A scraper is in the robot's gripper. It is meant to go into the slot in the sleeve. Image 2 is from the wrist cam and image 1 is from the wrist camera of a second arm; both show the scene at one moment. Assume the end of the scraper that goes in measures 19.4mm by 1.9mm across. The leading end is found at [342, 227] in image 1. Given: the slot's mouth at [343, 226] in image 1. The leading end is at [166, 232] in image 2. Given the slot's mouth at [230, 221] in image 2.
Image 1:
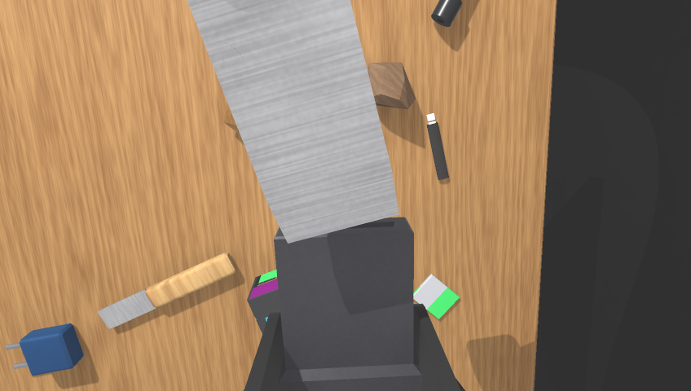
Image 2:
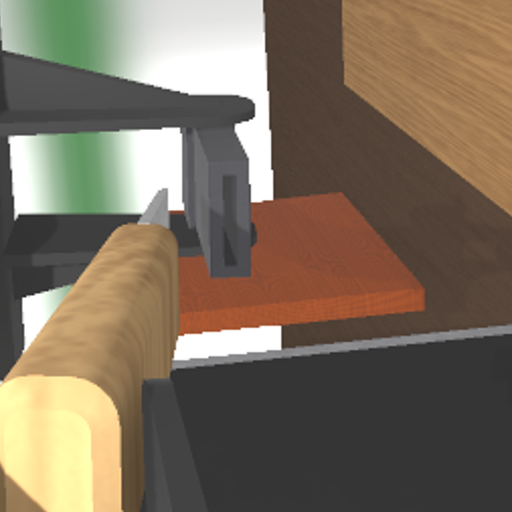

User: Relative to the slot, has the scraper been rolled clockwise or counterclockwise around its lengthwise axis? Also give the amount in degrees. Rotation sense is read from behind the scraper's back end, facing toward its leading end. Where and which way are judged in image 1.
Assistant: 1° clockwise

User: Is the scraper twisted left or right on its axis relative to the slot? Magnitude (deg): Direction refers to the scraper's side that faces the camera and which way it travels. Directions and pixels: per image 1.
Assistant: 1° left

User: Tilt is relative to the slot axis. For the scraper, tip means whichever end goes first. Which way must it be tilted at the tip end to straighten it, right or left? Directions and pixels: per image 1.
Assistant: left

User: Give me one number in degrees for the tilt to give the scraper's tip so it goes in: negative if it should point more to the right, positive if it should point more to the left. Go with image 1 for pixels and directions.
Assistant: +13°

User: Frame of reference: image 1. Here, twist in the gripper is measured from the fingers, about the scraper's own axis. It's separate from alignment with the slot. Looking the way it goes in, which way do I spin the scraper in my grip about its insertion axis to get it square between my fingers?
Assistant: Counterclockwise

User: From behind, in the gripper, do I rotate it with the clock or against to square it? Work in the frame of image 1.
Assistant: against

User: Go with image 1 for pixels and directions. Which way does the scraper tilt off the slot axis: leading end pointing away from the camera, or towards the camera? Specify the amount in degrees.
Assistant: 9° away

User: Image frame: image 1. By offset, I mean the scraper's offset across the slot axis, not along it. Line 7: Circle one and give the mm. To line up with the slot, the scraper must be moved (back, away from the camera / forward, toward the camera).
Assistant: Back, away from the camera, 14 mm
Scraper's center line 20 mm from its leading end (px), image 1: [304, 106]
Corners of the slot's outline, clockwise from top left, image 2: [222, 175], [236, 174], [237, 265], [224, 266]
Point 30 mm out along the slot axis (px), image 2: [254, 286]
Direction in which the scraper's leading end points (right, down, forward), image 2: [0.18, -0.04, 0.98]
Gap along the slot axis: 5 mm
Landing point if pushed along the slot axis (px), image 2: [165, 223]
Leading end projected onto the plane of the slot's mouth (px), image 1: [344, 255]
